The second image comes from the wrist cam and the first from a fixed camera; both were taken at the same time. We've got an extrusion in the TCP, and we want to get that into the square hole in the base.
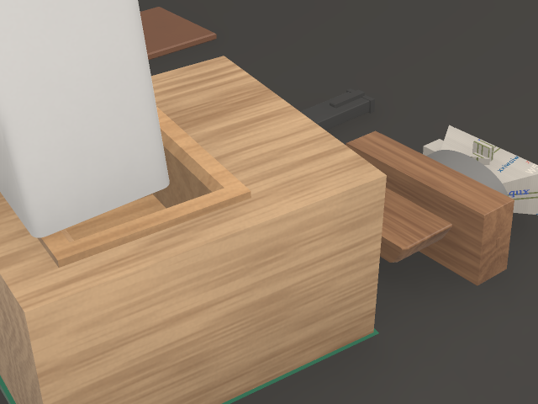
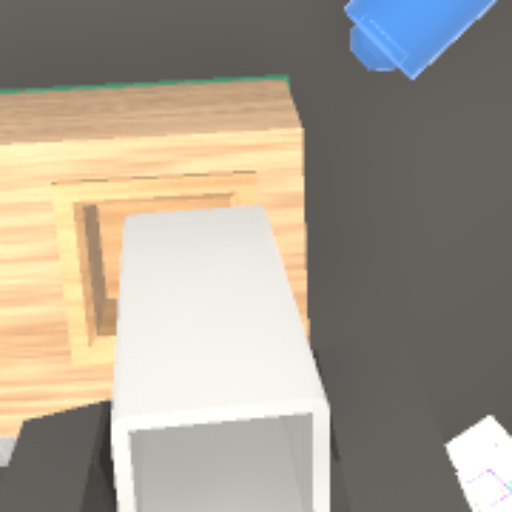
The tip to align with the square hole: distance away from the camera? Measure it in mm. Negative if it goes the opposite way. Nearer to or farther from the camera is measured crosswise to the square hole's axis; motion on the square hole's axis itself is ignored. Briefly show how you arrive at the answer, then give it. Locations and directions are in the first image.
The first image: tip at (77, 178), square hole at (113, 174)
The second image: tip at (198, 274), square hole at (161, 272)
Let g be the gap along the axis, d the offset away from the first image's camera, and s the offset to the right in the first image
s ≈ -7.6 mm
In the first image it looks -0.1 mm out along the axis: 0.84 g + 0.54 d + 0.01 s = -0.1
In the second image it looks -0.6 mm out along the axis: 0.43 g + 0.89 d - 0.13 s = -0.6
Solving: g = 1.6 mm, d = -2.6 mm
Final answer: 2.6
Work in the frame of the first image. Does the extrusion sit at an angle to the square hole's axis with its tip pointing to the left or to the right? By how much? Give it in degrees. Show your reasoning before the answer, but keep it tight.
Tip at (77, 178)
30 mm back along its center line: (46, 49)
If it were straight, that would be at (58, 47)
The difference has a component of 12.7 px to the left
At about 5.34 px/mm, that's 12.7 / 5.34 = 2.4 mm
Its back end leans asin(2.4 / 30) = 5° that way, so its tip points to the right
Final answer: 5° right
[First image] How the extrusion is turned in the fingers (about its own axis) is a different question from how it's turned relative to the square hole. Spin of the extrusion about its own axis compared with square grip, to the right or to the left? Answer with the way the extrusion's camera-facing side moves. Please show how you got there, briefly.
Across its tip, its midline runs from (9, 204) to (141, 154)
Square in the fingers, that would run from (16, 211) to (134, 148)
So it's rolled about 12° to the left
Final answer: left
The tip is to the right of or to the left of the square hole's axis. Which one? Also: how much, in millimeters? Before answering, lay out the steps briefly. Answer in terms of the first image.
Tip at (77, 178), square hole at (113, 174)
Gap along the axis ≈ 1.7 mm
Pushed straight in, it lands at (78, 185)
Its miss has a component of 36.1 px to the left
Scale that way ≈ 4.77 px/mm
Offset = 36.1 / 4.77 = 7.6 mm
Final answer: 7.6 mm left
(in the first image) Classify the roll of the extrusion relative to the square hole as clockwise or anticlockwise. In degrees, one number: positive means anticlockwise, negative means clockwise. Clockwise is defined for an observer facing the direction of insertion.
-1
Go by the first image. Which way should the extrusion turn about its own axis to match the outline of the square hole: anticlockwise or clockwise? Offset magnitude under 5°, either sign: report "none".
none
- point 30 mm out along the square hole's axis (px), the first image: (98, 46)
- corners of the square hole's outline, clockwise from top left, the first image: (17, 162), (146, 123), (213, 186), (74, 235)
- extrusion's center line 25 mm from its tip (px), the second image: (206, 335)
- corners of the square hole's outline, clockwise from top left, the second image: (81, 208), (230, 200), (237, 332), (96, 341)
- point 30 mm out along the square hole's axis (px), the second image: (151, 343)
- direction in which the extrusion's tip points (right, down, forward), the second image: [-0.12, -0.32, 0.94]
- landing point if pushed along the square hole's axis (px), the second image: (198, 270)
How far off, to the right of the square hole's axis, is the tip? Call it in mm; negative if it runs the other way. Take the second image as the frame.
7.9
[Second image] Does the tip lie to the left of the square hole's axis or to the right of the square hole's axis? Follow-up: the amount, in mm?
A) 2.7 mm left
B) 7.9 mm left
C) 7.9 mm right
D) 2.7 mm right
C
